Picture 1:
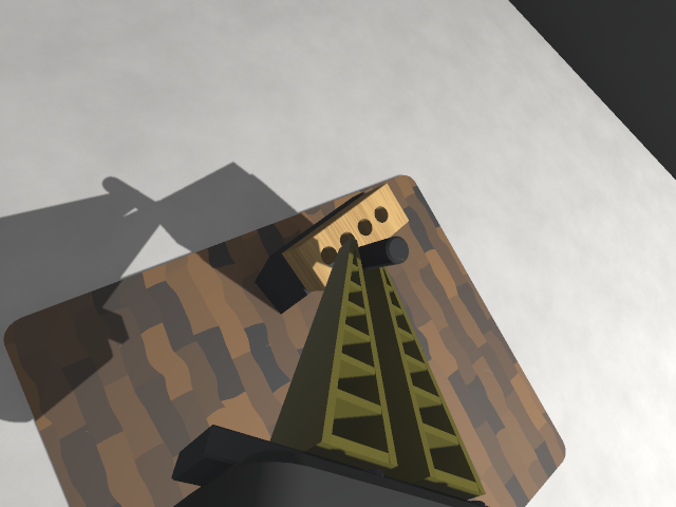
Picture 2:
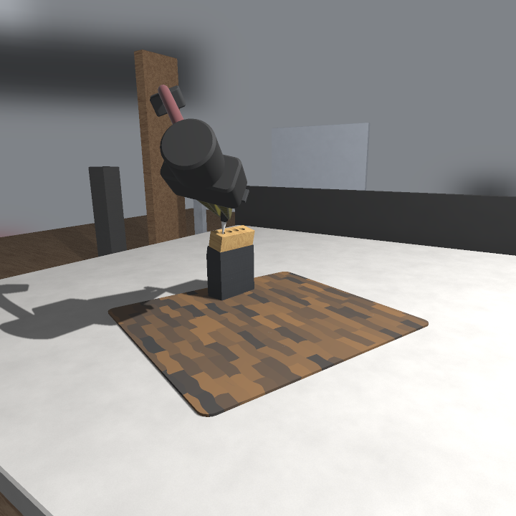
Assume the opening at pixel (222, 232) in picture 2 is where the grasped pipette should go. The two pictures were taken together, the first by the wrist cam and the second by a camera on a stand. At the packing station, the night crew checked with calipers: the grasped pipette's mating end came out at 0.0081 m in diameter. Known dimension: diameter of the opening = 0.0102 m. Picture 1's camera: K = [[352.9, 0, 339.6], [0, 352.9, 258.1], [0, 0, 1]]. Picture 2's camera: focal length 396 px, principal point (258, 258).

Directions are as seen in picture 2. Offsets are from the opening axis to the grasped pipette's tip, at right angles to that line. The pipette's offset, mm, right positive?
1.4 mm
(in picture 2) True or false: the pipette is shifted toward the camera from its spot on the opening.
True
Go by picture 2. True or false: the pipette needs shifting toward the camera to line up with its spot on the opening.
False
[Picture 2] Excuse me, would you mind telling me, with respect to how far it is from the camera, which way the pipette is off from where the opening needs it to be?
Too near the camera
